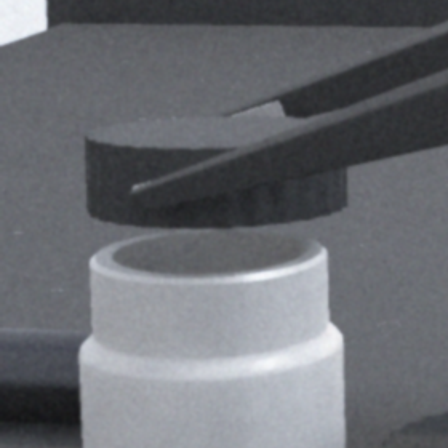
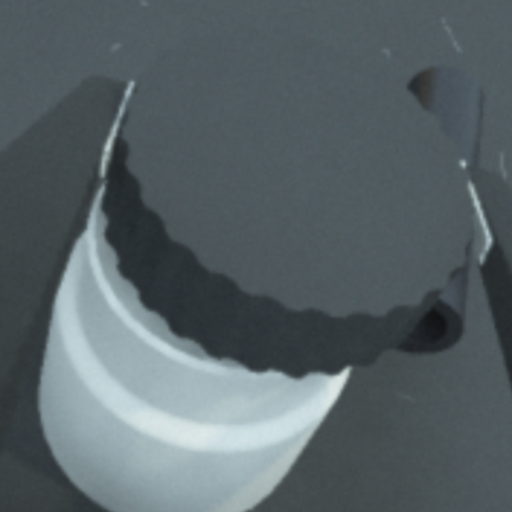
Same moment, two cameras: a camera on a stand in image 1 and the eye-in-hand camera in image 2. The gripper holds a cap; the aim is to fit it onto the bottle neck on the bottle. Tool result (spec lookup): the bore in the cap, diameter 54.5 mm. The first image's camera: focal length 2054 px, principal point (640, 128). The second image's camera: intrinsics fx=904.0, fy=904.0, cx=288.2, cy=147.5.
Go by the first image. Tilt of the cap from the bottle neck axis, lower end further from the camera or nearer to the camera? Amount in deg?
nearer, 2°
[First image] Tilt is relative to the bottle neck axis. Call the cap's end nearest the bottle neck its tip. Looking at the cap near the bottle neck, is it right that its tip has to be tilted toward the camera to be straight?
No
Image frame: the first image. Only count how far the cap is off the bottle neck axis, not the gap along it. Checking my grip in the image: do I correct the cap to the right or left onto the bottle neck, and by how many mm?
Left, 2.5 mm
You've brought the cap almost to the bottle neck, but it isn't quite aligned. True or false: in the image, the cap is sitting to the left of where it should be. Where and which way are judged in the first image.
False
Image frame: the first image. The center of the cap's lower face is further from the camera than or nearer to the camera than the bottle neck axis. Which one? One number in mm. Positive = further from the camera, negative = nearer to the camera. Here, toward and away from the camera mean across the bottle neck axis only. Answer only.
3.6
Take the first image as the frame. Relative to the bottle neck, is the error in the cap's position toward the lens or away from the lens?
Away from the lens
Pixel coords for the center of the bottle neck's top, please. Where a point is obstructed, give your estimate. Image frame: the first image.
(209, 252)
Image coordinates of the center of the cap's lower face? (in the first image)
(219, 207)
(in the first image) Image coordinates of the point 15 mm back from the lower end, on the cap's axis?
(217, 143)
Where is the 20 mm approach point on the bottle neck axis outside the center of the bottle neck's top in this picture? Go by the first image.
(207, 166)
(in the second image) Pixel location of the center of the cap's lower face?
(273, 221)
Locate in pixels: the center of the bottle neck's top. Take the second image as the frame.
(238, 241)
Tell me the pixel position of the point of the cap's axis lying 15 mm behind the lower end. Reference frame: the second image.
(301, 166)
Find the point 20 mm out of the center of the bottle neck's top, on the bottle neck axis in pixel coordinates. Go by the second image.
(268, 170)
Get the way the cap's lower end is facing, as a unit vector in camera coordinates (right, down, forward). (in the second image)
[-0.32, 0.65, 0.69]
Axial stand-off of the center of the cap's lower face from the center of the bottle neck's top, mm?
9.7 mm
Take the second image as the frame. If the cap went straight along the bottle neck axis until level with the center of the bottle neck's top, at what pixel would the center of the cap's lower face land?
(258, 254)
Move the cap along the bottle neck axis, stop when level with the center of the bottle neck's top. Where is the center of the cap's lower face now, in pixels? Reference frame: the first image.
(220, 248)
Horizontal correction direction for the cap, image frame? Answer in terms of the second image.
left
